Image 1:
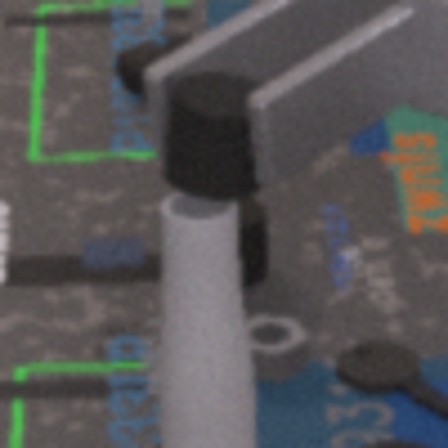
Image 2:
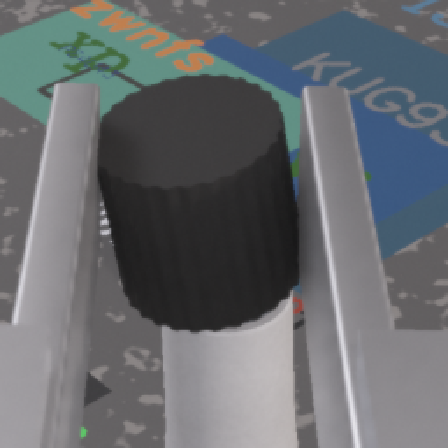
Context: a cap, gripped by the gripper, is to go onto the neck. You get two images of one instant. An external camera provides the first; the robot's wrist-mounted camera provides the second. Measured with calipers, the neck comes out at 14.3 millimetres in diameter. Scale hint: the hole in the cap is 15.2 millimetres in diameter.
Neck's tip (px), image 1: (198, 205)
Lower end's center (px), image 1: (212, 177)
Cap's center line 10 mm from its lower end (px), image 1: (218, 131)
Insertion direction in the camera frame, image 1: [0.10, 0.90, 0.42]
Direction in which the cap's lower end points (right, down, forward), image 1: [-0.04, 0.89, 0.45]
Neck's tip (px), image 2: (226, 292)
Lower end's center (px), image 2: (213, 268)
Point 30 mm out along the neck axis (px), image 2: (218, 42)
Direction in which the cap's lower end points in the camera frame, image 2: [0.15, 0.88, 0.45]
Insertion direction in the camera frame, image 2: [0.04, 0.92, 0.38]
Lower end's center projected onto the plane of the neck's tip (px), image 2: (214, 309)
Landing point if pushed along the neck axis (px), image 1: (213, 201)
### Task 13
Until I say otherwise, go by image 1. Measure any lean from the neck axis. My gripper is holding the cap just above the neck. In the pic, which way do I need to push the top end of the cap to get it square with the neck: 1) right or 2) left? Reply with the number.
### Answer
2
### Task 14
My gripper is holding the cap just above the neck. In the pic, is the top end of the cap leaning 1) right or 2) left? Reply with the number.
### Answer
1
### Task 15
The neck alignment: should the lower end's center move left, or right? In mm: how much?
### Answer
3 mm left
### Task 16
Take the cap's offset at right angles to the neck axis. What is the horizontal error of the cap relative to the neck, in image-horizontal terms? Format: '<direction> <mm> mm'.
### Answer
right 3 mm
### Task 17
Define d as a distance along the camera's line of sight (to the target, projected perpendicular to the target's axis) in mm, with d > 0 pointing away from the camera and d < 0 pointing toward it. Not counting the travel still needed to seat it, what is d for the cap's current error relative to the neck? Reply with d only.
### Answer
1
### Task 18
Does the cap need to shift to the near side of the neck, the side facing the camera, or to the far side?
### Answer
near
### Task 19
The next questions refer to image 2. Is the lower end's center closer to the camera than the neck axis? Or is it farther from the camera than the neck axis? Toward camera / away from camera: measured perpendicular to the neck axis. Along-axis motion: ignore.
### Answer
Closer
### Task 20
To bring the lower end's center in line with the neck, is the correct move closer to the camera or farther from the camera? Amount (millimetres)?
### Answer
3 mm farther
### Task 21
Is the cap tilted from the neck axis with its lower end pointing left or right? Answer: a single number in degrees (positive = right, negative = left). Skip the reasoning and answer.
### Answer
7
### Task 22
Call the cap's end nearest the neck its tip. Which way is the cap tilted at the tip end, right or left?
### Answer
Right
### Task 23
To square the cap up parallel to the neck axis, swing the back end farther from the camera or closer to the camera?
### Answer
Farther
